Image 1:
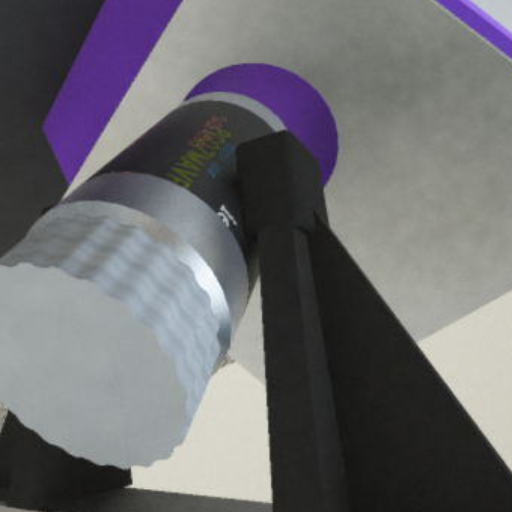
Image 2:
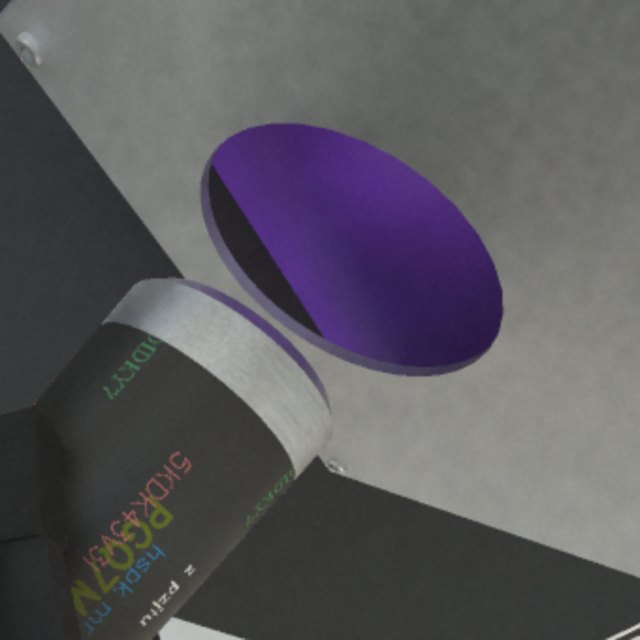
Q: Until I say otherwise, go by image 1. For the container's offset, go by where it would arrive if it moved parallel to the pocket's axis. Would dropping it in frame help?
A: Yes
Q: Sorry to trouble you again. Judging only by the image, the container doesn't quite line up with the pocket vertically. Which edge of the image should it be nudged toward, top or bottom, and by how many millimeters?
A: Bottom, 1.7 mm
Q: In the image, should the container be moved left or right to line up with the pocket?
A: Right
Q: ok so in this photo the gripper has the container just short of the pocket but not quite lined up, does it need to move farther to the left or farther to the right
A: farther to the right
